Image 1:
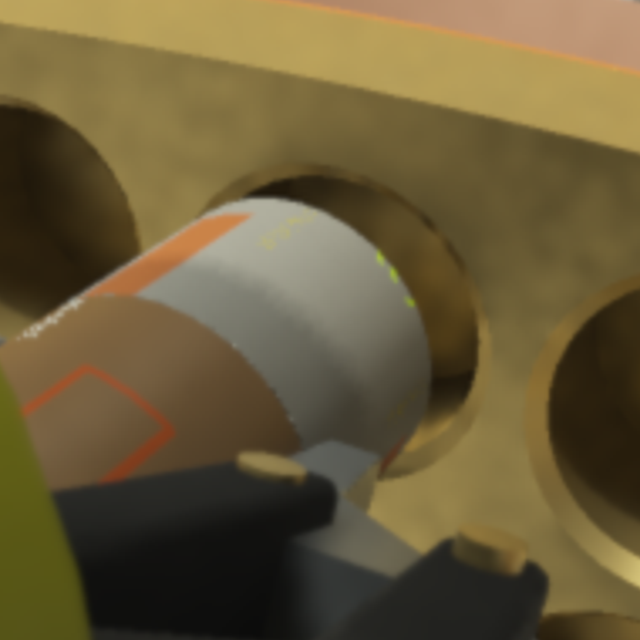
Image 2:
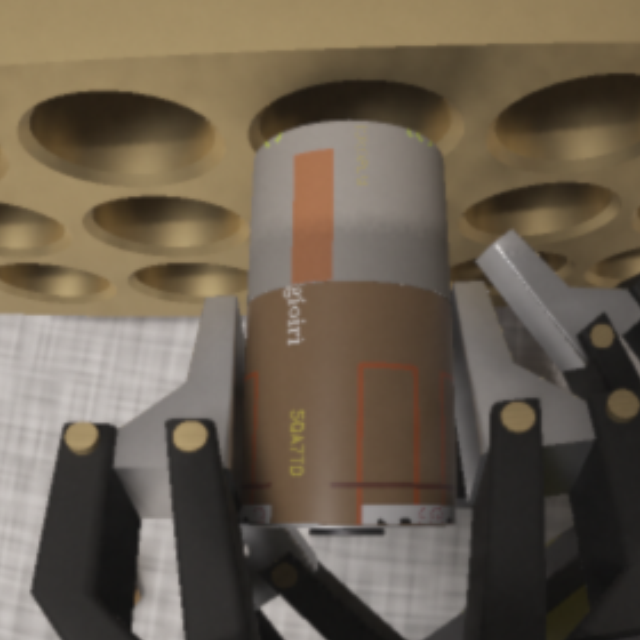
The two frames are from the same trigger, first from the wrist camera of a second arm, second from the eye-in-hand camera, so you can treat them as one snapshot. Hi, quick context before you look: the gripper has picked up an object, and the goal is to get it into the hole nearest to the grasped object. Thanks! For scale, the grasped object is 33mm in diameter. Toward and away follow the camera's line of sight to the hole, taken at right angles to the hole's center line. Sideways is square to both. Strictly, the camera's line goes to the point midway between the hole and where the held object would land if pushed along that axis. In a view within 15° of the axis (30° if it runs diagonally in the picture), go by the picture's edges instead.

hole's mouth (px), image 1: (325, 330)
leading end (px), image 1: (290, 344)
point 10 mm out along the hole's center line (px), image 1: (285, 369)
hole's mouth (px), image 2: (356, 136)
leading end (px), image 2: (348, 164)
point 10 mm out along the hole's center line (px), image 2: (358, 187)
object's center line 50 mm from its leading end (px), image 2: (348, 457)
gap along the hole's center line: 5.8 mm
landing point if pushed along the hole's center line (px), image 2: (347, 135)
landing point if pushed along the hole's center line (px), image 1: (313, 322)

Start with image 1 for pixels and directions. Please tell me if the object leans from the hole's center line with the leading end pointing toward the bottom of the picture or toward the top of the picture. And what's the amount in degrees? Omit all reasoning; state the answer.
down, 1 degree

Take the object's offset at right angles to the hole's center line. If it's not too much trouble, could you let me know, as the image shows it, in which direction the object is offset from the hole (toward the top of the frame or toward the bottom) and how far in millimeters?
Toward the top of the frame, 1.6 mm

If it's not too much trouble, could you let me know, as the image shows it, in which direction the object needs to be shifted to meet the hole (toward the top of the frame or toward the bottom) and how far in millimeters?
Toward the bottom of the frame, 1.6 mm

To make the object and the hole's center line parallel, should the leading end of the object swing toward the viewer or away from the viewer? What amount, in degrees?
away, 1 degree

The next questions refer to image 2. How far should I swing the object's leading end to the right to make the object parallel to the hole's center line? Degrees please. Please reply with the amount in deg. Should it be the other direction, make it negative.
-2

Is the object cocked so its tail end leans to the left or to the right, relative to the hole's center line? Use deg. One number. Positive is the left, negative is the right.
2
